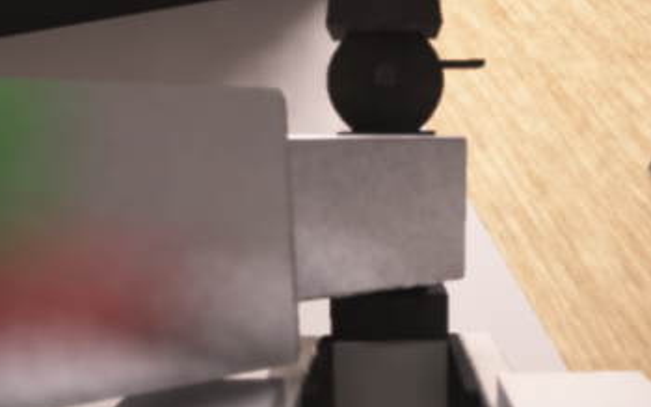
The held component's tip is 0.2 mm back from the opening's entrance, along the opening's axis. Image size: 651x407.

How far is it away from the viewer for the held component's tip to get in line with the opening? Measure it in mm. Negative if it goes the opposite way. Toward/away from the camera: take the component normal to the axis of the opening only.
0

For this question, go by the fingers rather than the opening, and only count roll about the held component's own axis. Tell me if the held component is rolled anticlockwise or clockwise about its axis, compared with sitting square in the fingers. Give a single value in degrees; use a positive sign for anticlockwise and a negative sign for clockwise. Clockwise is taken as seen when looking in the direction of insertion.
-31.6
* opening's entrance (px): [388, 286]
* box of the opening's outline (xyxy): [348, 281, 428, 292]
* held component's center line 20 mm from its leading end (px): [386, 153]
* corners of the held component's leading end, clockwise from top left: [354, 282], [423, 281], [425, 289], [352, 290]
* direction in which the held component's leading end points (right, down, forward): [0.02, 0.96, 0.28]
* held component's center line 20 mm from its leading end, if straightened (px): [386, 153]
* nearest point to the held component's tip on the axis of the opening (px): [388, 285]
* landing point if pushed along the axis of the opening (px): [388, 286]
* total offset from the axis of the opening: 0 mm
